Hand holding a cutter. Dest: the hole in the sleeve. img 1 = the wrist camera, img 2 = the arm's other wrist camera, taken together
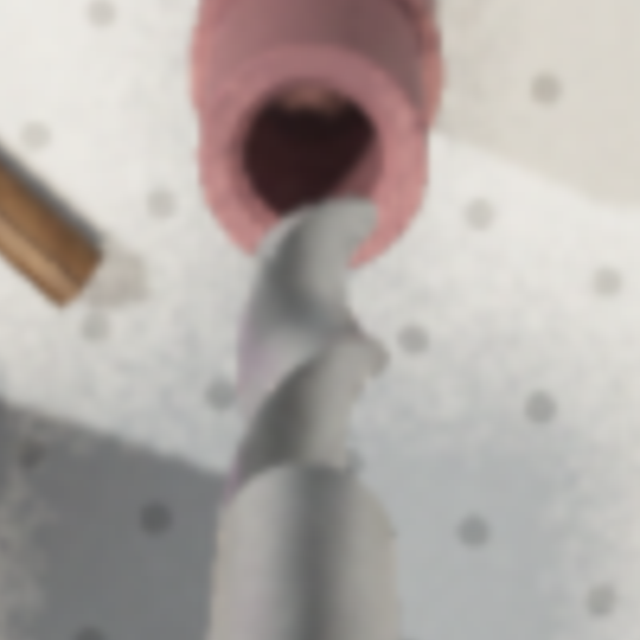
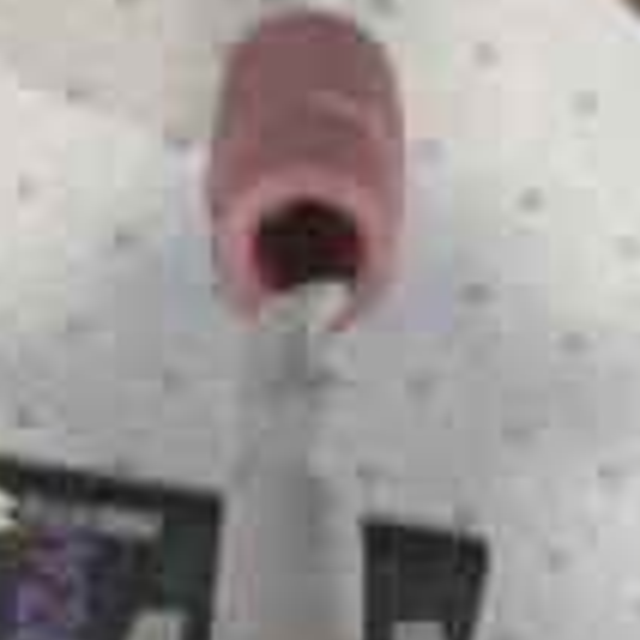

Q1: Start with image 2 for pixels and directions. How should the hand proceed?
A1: It's lined up and straight, so slide it straight in.
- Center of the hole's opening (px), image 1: [313, 161]
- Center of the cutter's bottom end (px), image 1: [315, 238]
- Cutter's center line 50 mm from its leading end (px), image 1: [307, 523]
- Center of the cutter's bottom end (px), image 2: [298, 310]
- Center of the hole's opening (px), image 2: [304, 254]
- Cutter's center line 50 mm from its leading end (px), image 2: [292, 511]
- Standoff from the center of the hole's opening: 18 mm
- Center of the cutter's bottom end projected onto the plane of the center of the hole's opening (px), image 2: [300, 253]
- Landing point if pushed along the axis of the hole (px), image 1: [317, 162]

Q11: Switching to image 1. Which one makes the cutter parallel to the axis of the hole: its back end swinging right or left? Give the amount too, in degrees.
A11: Right, 0.1°

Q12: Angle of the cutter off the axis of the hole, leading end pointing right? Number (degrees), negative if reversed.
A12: 0.1
